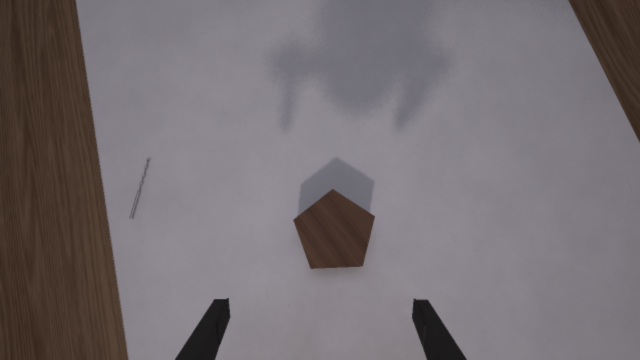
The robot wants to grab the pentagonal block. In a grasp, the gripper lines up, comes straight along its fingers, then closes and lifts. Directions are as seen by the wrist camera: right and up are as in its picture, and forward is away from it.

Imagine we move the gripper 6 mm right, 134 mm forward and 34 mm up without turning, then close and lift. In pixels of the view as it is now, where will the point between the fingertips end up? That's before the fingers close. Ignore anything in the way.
(327, 209)

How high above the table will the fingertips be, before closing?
27 mm

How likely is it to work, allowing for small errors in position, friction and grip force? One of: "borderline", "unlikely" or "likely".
likely

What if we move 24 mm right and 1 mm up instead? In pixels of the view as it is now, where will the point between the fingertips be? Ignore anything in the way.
(372, 305)

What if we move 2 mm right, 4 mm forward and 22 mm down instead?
(324, 351)

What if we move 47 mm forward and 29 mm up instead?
(320, 230)

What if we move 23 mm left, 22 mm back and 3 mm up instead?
(263, 320)

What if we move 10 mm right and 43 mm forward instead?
(338, 280)

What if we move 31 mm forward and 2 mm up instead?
(320, 283)

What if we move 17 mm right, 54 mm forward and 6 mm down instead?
(348, 286)
